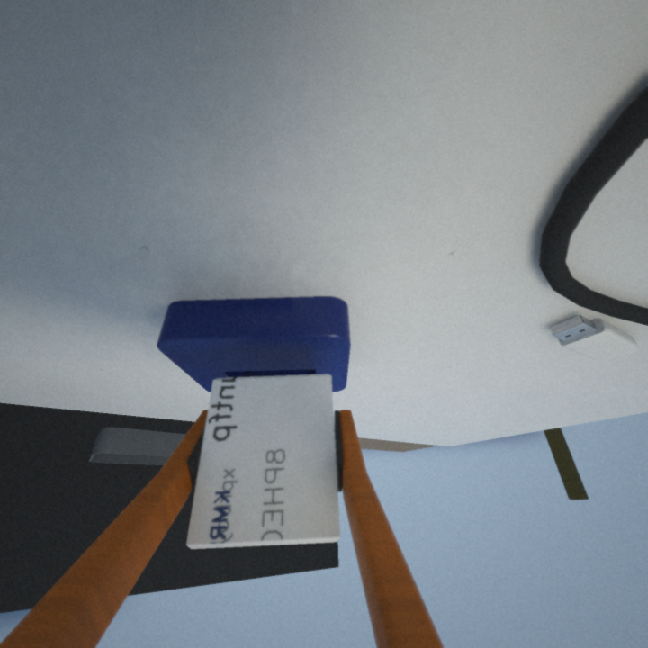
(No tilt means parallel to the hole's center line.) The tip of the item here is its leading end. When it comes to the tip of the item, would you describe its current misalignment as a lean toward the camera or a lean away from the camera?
Away
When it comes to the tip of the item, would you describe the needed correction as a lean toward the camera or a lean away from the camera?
Toward
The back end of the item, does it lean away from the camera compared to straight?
No
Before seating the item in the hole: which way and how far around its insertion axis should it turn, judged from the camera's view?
counterclockwise 2°
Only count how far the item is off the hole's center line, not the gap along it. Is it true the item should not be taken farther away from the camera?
No
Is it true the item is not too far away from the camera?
Yes
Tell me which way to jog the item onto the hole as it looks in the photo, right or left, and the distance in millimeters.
Left, 1.4 millimeters
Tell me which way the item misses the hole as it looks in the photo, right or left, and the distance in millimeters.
Right, 1.4 millimeters
